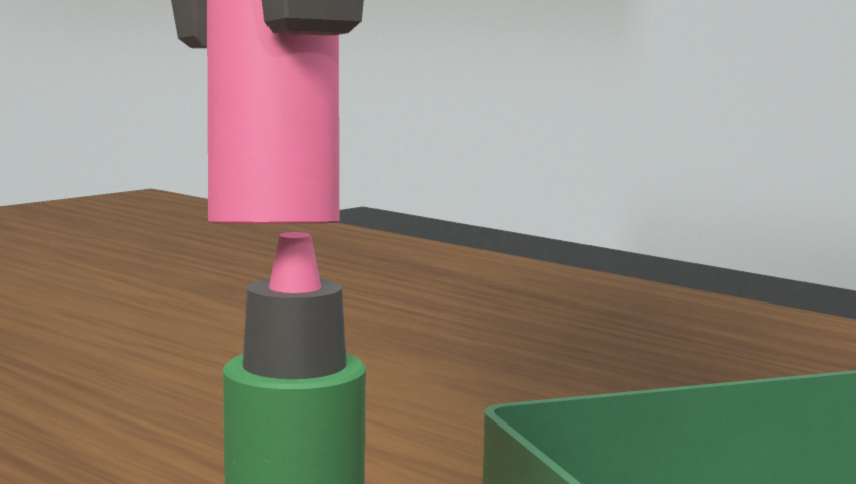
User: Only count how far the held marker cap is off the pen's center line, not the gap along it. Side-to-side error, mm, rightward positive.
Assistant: -3 mm
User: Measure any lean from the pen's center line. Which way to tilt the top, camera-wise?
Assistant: Toward the camera.
